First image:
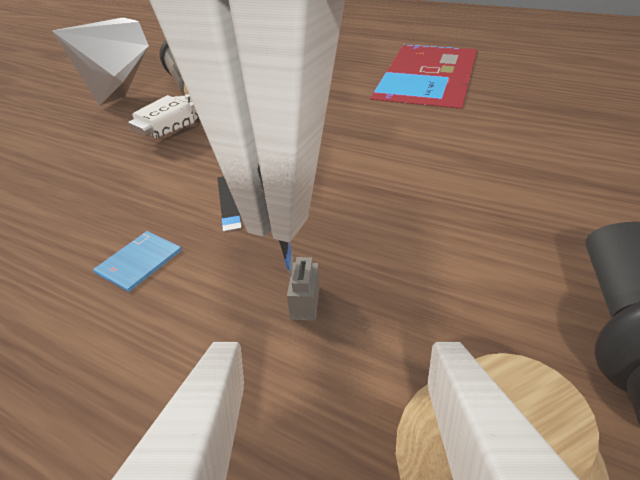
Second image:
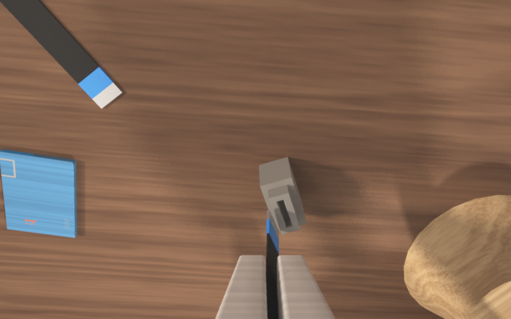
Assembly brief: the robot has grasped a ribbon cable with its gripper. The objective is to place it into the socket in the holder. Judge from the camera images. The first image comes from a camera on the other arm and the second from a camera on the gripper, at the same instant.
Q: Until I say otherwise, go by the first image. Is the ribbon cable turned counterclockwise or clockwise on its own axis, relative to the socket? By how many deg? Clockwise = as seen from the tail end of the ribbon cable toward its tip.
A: 2 degrees counterclockwise
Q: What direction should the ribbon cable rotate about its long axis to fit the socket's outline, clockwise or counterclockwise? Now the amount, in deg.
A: 2 degrees clockwise
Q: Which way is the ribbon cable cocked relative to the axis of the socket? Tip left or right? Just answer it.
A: Right
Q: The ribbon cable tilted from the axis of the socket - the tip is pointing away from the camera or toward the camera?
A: Away
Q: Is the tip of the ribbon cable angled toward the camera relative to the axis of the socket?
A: No
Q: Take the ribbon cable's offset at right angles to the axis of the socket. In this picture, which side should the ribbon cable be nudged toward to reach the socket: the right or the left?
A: It should be nudged toward the right.
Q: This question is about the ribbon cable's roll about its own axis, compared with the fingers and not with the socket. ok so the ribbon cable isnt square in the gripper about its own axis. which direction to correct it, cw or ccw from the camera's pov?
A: cw
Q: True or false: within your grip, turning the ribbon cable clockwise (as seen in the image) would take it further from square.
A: False
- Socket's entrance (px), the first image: [302, 269]
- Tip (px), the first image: [291, 267]
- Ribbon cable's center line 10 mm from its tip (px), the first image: [286, 250]
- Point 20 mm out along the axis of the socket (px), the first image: [298, 230]
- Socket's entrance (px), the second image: [284, 214]
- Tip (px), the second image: [272, 220]
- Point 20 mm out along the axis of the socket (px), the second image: [290, 256]
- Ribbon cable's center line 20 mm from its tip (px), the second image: [272, 270]
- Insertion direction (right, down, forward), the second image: [-0.02, -0.46, 0.89]
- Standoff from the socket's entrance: 1.3 mm
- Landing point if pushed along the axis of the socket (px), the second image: [272, 218]
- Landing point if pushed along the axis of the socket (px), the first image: [291, 269]
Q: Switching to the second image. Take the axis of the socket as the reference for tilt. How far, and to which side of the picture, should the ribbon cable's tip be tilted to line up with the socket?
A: 4° to the left
